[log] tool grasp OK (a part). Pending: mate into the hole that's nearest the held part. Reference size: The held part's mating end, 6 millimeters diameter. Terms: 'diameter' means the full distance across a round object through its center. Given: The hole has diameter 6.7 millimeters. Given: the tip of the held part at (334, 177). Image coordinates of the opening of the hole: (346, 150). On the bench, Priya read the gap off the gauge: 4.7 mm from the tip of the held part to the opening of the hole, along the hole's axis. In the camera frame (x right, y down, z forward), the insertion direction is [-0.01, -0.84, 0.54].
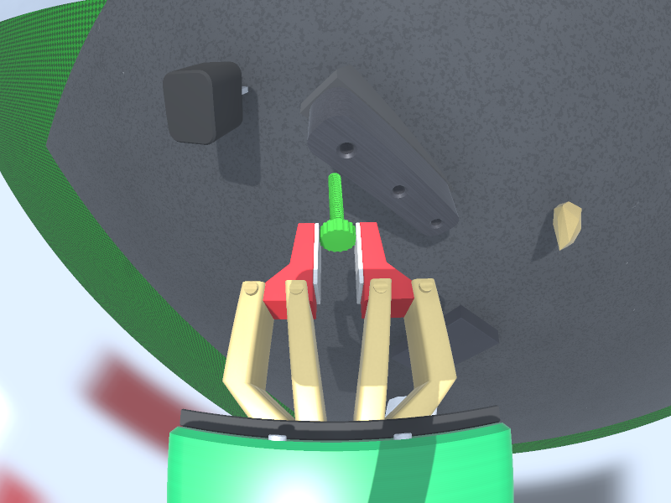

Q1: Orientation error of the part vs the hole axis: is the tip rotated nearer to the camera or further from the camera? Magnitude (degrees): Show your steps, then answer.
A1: If it were straight, the part would be seen about 43° from end-on
It's seen about 41° from end-on
Its tail end leans 43 - 41 = 2° nearer to the camera, so its tip points further from the camera
=> Further, 2°

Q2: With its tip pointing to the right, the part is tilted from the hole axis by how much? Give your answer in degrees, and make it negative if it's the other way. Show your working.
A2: Tip at (334, 177)
30 mm back along its center line: (337, 227)
If it were straight, that would be at (336, 228)
The difference has a component of 1.4 px to the right
At about 2.51 px/mm, that's 1.4 / 2.51 = 0.6 mm
Its tail end leans asin(0.6 / 30) = 1° that way, so its tip points to the left
=> -1

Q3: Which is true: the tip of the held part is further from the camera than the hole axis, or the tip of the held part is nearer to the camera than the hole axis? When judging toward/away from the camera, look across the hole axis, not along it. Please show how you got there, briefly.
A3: Tip at (334, 177), hole at (346, 150)
Gap along the axis ≈ 4.7 mm
Pushed straight in, it lands at (334, 170)
Its miss has a component of 19.8 px further from the camera
Scale that way ≈ 1.66 px/mm
Offset = 19.8 / 1.66 = 11.9 mm
=> Further

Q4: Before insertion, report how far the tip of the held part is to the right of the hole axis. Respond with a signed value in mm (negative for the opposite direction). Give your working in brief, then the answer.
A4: Tip at (334, 177), hole at (346, 150)
Gap along the axis ≈ 4.7 mm
Pushed straight in, it lands at (334, 170)
Its miss has a component of 13.5 px to the left
Scale that way ≈ 2.18 px/mm
Offset = 13.5 / 2.18 = 6.2 mm
=> -6.2
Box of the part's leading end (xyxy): [328, 172, 340, 182]
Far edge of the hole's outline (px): (347, 156)
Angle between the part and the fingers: 3°
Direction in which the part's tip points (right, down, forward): [-0.03, -0.82, 0.57]
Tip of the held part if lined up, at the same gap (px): (347, 156)
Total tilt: 2°
